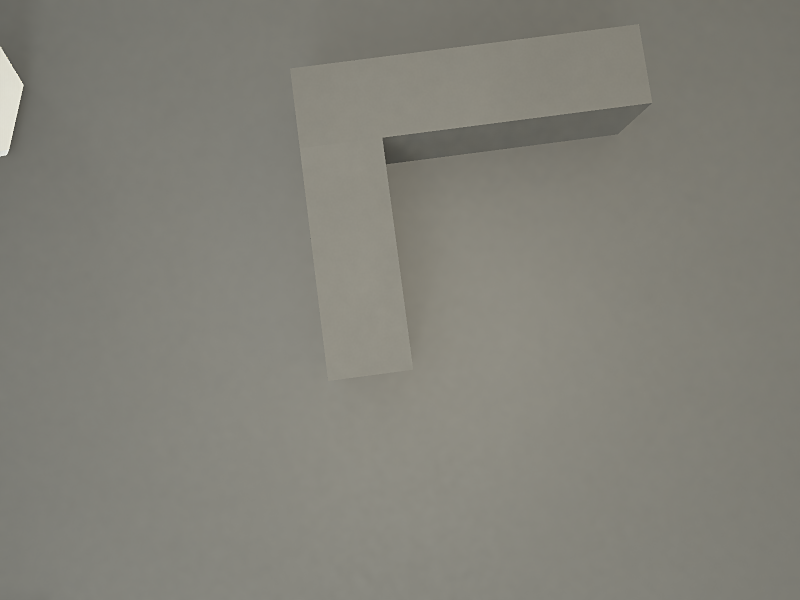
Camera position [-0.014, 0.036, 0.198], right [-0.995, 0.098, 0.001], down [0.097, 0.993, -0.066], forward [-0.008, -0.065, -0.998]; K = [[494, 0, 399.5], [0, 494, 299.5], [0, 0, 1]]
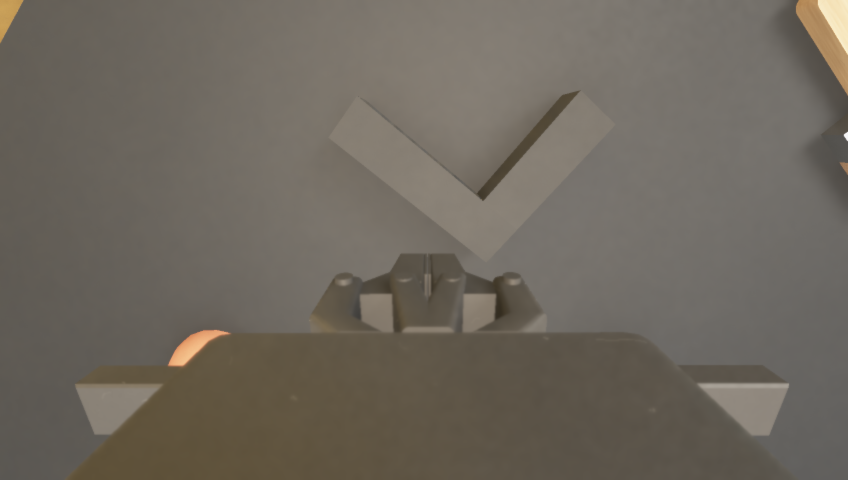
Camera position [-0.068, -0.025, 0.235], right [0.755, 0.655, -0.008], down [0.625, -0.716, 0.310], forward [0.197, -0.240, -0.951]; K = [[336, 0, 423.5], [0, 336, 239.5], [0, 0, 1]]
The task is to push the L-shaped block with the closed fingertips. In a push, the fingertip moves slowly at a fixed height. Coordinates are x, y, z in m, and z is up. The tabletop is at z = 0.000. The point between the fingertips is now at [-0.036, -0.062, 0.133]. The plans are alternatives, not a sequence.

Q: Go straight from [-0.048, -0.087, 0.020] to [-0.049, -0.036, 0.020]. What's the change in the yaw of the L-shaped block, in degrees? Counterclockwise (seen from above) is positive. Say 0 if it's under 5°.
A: -19

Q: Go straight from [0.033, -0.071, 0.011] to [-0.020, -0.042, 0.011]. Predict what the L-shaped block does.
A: It slides, and turns clockwise by about 10° (seen from above).

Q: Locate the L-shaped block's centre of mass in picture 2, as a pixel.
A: [470, 174]

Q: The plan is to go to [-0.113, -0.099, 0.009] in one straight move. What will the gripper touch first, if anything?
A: Nothing

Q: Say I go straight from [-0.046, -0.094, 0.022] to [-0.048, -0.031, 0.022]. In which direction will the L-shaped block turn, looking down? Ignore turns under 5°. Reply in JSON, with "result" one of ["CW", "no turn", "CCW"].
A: {"result": "CW"}

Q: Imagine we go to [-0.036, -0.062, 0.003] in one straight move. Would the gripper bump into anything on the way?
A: Yes.
